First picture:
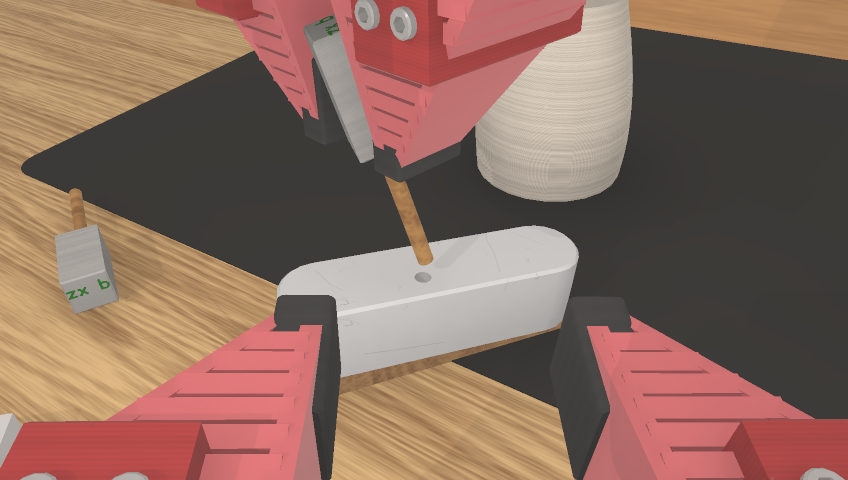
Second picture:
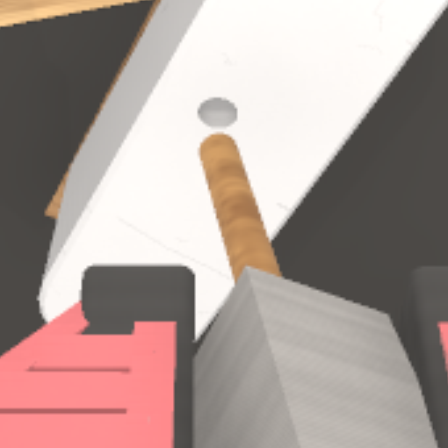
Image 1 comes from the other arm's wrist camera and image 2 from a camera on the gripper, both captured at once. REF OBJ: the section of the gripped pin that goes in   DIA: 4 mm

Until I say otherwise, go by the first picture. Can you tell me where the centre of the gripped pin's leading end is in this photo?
[425, 259]
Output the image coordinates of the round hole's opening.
[423, 277]
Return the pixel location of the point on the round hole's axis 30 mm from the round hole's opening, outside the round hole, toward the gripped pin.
[429, 174]
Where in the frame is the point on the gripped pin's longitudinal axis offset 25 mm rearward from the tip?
[395, 178]
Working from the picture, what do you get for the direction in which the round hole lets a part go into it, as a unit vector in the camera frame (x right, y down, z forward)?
[-0.05, 0.81, 0.59]
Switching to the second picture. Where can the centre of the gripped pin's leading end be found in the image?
[218, 150]
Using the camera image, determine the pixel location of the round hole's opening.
[217, 113]
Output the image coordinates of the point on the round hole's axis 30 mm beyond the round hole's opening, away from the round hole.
[194, 331]
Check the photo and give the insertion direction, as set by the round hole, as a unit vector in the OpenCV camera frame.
[0.05, -0.67, 0.74]
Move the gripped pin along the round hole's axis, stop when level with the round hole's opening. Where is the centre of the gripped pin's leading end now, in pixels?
[221, 120]
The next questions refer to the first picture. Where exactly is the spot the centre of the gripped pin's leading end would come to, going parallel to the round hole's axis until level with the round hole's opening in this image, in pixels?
[424, 274]
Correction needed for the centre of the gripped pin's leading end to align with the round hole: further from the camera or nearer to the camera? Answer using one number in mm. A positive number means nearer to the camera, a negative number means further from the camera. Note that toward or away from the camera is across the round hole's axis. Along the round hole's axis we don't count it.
+1.0
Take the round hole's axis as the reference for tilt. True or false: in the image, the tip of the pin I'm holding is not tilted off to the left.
True
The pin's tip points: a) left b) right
b
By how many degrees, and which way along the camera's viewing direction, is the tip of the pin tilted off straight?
3° away from the camera
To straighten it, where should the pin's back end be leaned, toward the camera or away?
It should be leaned away from the camera.
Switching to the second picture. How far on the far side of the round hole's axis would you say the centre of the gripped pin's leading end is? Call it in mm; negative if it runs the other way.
+1.0
